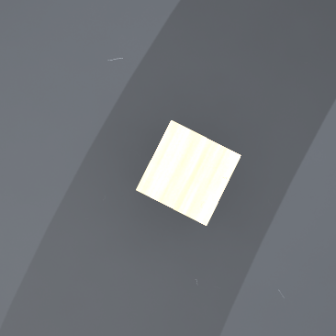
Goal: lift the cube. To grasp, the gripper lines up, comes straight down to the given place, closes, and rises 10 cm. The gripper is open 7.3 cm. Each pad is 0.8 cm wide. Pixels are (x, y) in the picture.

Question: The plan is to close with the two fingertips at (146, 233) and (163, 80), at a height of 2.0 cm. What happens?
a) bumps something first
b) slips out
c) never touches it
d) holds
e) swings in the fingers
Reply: b
